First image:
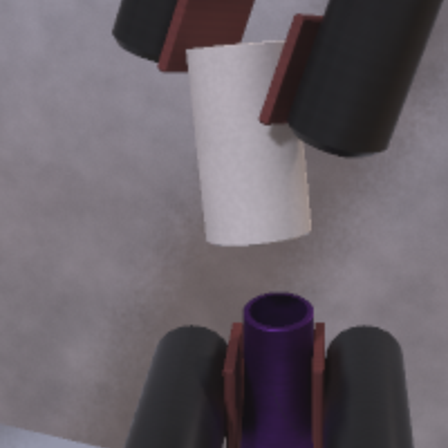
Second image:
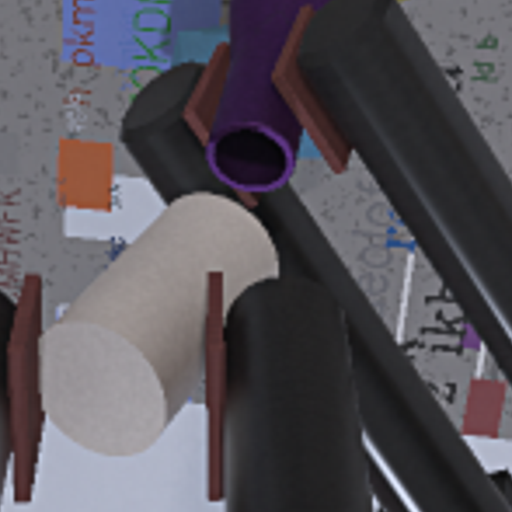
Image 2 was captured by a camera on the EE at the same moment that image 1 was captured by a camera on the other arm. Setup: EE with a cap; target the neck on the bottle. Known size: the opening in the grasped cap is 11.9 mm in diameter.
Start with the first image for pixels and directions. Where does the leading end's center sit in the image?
(259, 235)

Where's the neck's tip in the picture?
(278, 310)

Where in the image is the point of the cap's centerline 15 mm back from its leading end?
(249, 138)

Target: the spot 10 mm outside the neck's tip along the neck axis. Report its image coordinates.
(278, 256)

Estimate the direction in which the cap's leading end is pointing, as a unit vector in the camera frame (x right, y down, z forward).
[0.09, 0.99, 0.12]

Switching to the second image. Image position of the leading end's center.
(217, 253)

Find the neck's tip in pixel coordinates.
(250, 158)

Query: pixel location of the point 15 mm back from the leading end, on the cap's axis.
(159, 319)

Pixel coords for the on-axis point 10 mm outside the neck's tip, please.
(236, 212)

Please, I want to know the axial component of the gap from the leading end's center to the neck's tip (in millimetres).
14.4

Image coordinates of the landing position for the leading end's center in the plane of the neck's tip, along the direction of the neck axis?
(237, 173)

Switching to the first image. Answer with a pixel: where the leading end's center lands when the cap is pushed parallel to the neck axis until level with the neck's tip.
(260, 314)

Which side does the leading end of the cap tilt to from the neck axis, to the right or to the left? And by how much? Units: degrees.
5.1° right

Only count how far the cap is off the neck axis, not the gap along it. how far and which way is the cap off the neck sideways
2.9 mm left

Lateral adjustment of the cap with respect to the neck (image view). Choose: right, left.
Right

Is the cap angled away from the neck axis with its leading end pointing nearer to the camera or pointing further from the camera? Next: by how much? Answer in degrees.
18.3° nearer

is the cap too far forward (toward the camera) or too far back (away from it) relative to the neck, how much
too far forward, 1.2 mm

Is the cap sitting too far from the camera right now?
No

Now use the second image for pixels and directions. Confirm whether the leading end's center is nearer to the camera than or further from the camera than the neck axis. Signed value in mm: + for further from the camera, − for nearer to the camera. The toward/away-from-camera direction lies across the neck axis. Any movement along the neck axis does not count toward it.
3.0

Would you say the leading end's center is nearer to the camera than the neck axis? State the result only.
no
